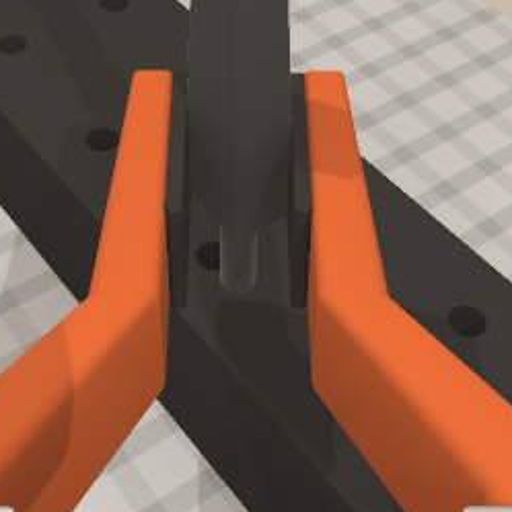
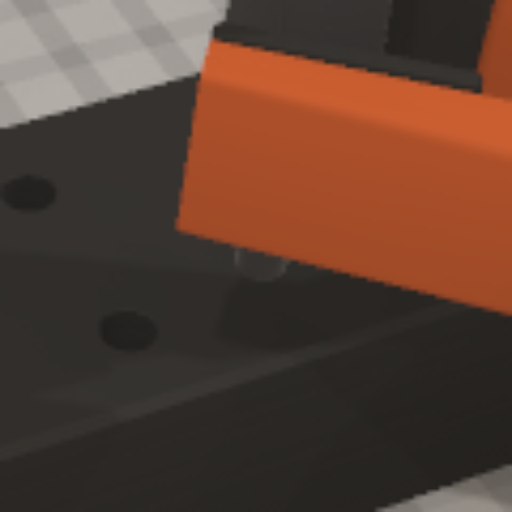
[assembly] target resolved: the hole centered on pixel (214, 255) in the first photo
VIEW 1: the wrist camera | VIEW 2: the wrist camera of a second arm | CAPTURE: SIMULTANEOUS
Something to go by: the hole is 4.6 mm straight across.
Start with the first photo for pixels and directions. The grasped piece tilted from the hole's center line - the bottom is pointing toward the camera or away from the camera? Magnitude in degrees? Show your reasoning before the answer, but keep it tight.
If it were straight, the grasped piece would be seen about 41° from end-on
It's seen about 37° from end-on
Its upper end leans 41 - 37 = 4° toward the camera, so its bottom points away from the camera
Answer: 4° away
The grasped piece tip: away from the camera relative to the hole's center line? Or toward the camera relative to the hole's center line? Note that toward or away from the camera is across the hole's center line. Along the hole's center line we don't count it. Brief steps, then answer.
The first photo: bottom at (238, 279), hole at (214, 255)
The second photo: bottom at (260, 263), hole at (128, 330)
Let g be the gap along the axis, d the offset away from the first photo's camera, and s the offset to the right in the first photo
s ≈ 3.0 mm
In the first photo it looks -2.5 mm out along the axis: 0.66 g + 0.75 d - 0.01 s = -2.5
In the second photo it looks 9.7 mm across the axis (right is positive): -0.98 d + 0.18 s = 9.7
Solving: g = 6.9 mm, d = -9.3 mm
Answer: toward
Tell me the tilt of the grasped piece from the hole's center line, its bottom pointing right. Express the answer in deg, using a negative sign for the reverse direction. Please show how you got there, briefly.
Bottom at (238, 279)
30 mm back along its center line: (238, 87)
If it were straight, that would be at (251, 75)
The difference has a component of 12.5 px left
At about 10.14 px/mm, that's 12.5 / 10.14 = 1.2 mm
Its upper end leans asin(1.2 / 30) = 2° that way, so its bottom points right
Answer: +2
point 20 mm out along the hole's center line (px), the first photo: (220, 133)
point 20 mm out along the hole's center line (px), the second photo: (141, 129)
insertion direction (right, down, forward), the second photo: [-0.01, 0.71, 0.70]
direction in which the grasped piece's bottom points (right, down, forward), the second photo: [-0.06, 0.67, 0.74]
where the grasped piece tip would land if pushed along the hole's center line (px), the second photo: (253, 327)
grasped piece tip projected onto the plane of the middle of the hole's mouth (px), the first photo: (235, 318)
